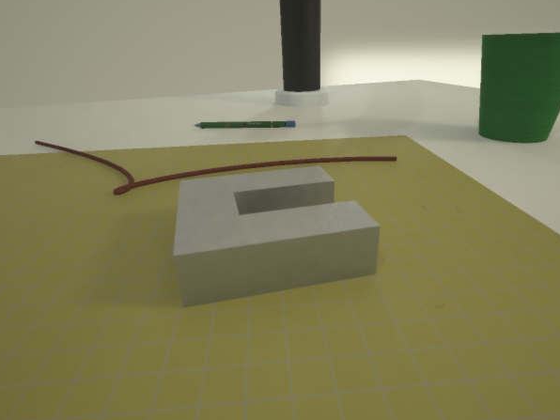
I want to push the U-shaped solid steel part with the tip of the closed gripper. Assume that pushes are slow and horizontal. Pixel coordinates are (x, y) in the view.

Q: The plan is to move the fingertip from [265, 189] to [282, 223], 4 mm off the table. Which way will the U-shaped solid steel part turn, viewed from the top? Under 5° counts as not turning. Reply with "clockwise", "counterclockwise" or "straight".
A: clockwise
